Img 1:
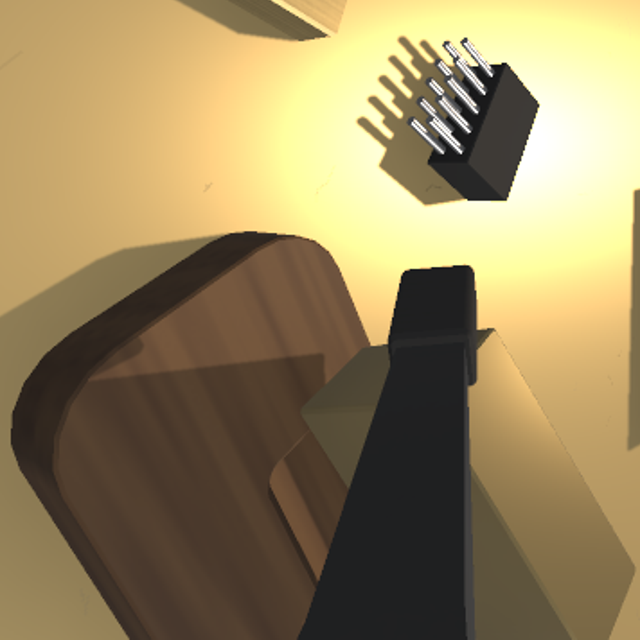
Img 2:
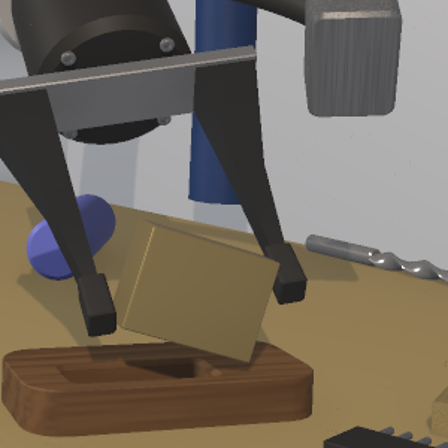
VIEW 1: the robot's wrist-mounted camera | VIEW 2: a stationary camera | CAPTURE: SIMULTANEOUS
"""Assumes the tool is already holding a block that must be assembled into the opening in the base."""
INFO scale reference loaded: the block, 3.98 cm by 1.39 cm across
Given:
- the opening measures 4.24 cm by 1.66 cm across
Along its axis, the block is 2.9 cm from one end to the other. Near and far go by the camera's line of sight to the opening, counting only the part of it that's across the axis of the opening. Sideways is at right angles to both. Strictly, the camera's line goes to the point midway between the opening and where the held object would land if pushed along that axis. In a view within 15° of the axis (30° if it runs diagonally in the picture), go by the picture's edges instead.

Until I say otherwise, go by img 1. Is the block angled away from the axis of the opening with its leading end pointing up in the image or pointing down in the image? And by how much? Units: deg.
Down, 8°

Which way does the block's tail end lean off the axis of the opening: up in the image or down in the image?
Up

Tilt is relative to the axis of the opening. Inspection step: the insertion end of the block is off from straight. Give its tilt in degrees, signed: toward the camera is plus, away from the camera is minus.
-15°

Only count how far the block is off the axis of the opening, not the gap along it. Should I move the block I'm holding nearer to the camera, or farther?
I should move it farther.

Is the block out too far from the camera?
No

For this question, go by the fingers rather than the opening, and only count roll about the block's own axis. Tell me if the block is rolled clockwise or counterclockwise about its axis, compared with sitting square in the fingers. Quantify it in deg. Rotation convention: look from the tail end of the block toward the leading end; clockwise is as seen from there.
Counterclockwise, 7°

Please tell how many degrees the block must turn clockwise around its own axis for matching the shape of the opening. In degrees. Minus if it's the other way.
-1
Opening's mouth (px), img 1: (361, 536)
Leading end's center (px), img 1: (399, 483)
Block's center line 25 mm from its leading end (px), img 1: (517, 491)
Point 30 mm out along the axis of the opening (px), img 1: (516, 607)
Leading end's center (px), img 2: (178, 340)
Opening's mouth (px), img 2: (138, 370)
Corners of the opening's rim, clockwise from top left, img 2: (59, 366), (197, 358), (219, 374), (75, 382)
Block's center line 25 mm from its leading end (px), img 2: (204, 255)
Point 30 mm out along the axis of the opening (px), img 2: (142, 265)
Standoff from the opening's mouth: 9 mm
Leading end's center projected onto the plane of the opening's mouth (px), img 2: (177, 372)
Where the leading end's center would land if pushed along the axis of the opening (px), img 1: (358, 468)

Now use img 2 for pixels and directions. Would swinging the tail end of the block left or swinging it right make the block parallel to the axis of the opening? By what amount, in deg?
Left, 16°
